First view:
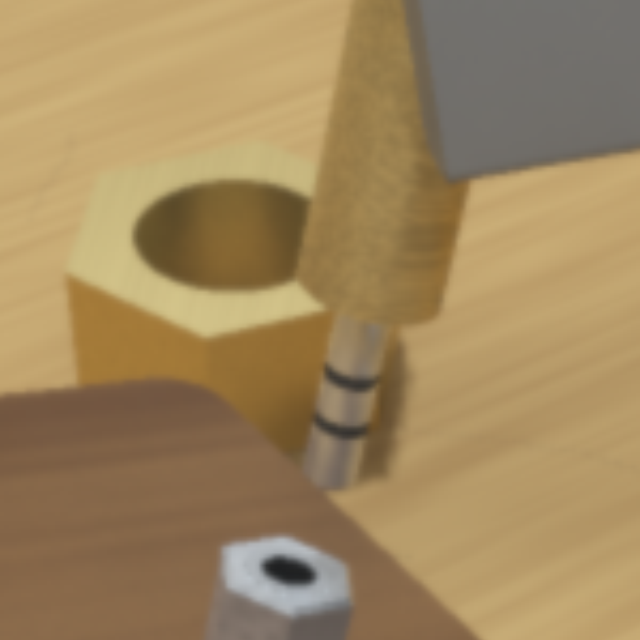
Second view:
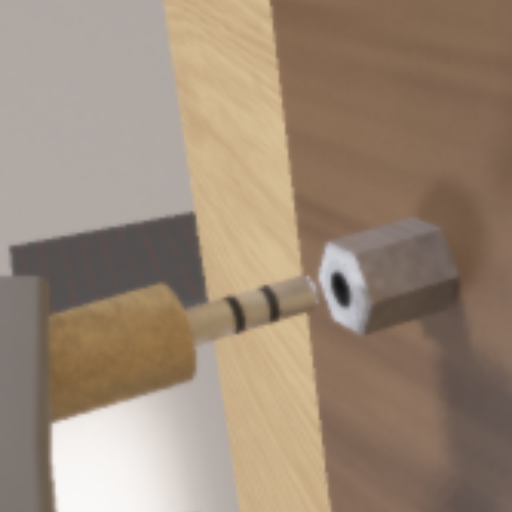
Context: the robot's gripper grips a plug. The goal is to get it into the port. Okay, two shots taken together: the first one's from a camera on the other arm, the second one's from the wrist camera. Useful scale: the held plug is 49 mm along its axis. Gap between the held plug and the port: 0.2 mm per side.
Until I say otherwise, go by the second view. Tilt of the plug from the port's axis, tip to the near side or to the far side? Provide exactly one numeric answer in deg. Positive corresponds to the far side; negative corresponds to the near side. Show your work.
If it were straight, the plug would be seen about 65° from end-on
It's seen about 65° from end-on
Its back end leans 65 - 65 = 0°
Answer: 0
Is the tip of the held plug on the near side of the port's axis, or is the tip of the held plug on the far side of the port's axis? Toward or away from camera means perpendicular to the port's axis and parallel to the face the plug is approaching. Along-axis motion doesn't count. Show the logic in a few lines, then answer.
The second view: tip at [311, 291], port at [341, 289]
The first view: tip at [327, 481], port at [289, 571]
Let g be the gap along the axis, d the offset away from the second view's camera, and s the offset downward in the second view
s ≈ -0.7 mm
In the second view it looks 2.7 mm out along the axis: 0.9 g + 0.44 d = 2.7
In the first view it looks 6.4 mm out along the axis: 0.86 g - 0.45 d - 0.22 s = 6.4
Solving: g = 5.1 mm, d = -4.2 mm
Answer: Near side
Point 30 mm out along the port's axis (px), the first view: [380, 148]
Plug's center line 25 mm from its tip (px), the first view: [404, 128]
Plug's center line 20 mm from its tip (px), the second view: [113, 350]
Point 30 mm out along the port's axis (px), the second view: [53, 377]
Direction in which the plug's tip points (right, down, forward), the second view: [0.94, -0.27, 0.22]
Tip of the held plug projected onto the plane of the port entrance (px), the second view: [358, 277]
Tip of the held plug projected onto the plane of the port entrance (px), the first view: [313, 546]
